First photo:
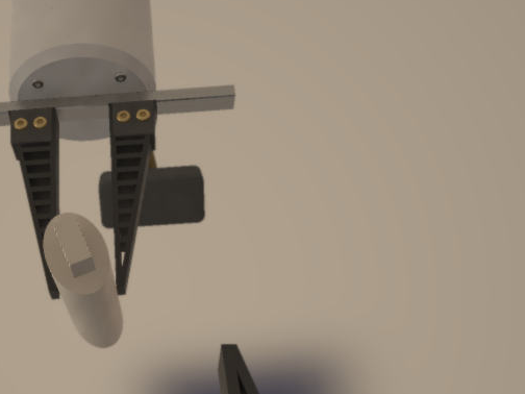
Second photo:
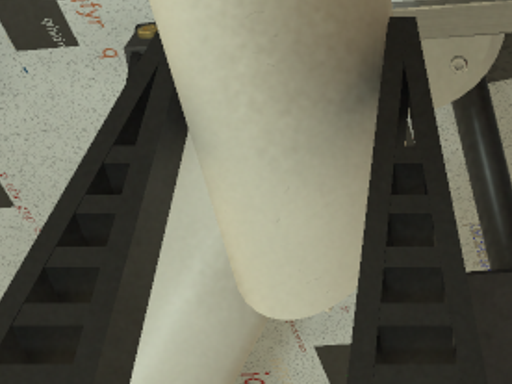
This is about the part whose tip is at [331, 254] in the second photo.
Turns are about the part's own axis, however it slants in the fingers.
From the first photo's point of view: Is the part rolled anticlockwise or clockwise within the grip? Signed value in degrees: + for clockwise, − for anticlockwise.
-20
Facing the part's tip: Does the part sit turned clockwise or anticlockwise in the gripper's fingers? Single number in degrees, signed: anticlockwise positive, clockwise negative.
20
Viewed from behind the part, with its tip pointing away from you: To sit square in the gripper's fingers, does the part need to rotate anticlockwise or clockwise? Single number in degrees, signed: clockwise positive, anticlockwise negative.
-20
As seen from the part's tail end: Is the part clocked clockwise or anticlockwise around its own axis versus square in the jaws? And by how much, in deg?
20 degrees clockwise
